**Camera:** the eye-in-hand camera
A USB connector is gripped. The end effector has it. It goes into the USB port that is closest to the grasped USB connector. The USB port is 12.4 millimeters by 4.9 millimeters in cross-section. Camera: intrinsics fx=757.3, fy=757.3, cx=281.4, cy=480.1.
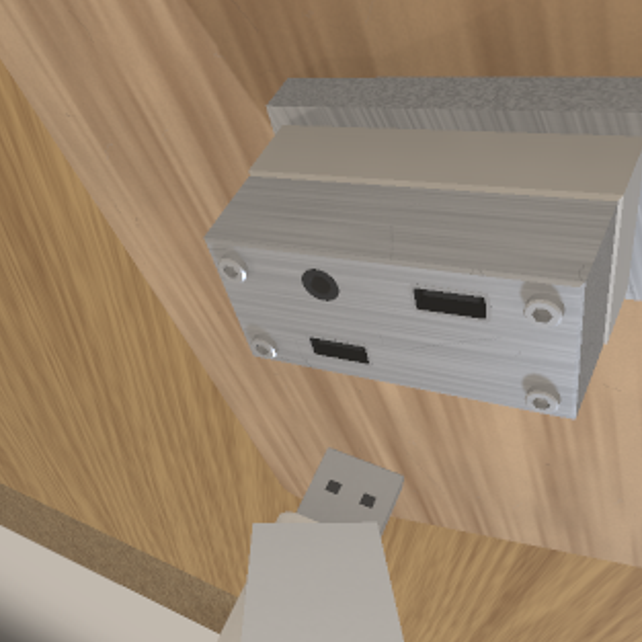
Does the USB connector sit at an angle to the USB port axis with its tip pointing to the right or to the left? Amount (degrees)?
2° left
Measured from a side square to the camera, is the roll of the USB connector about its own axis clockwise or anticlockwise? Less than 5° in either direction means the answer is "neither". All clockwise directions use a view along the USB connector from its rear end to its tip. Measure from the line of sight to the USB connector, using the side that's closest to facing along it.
Anticlockwise
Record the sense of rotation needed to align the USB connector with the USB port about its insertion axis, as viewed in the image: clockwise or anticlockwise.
anticlockwise
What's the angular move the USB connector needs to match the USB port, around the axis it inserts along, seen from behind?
15 degrees counterclockwise
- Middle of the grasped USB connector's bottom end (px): (365, 467)
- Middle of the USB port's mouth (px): (449, 303)
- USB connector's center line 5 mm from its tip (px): (352, 495)
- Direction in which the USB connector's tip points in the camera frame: [0.42, -0.84, 0.34]
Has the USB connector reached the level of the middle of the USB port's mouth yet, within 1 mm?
No
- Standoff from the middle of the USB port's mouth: 35 mm
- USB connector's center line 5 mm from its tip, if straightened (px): (351, 494)
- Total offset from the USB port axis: 0 mm
